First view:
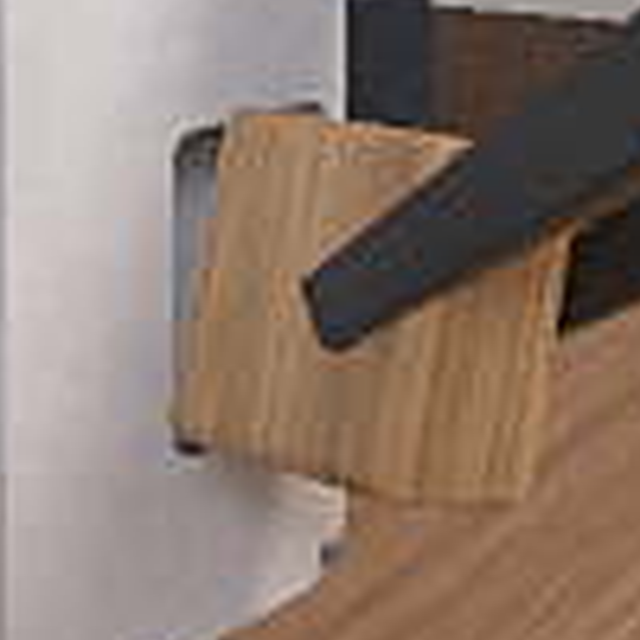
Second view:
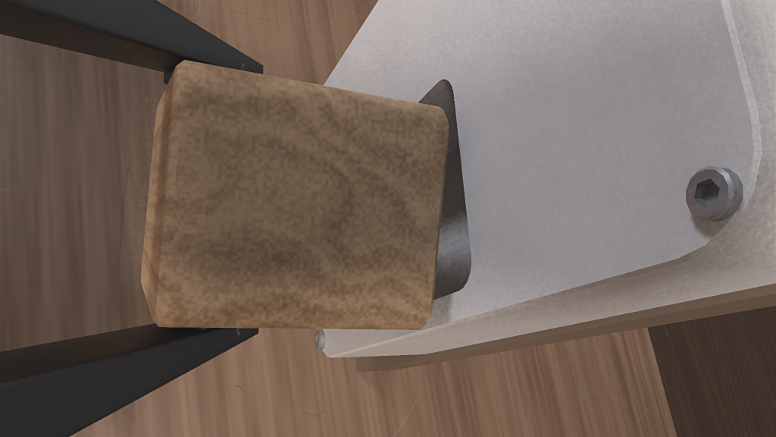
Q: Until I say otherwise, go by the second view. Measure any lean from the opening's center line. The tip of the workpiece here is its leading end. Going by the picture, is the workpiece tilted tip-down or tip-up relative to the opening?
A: tip-down
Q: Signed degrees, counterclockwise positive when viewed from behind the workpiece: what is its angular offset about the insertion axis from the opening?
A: -18
